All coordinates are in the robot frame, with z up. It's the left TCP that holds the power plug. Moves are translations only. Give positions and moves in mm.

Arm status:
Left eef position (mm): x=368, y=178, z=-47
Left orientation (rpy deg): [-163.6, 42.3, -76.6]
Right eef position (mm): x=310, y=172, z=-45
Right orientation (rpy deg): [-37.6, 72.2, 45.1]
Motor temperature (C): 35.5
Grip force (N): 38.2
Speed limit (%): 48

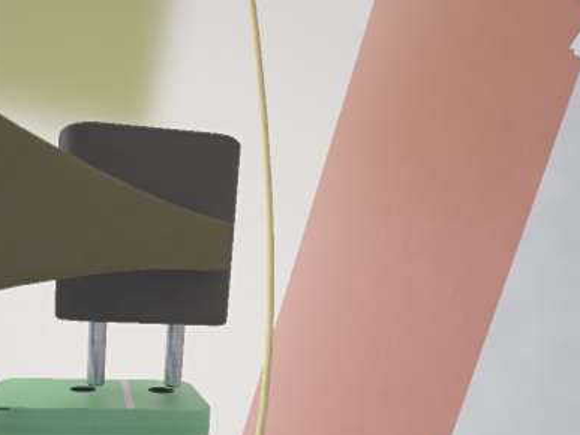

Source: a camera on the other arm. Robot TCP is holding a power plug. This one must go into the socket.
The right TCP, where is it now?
x=310, y=172, z=-45
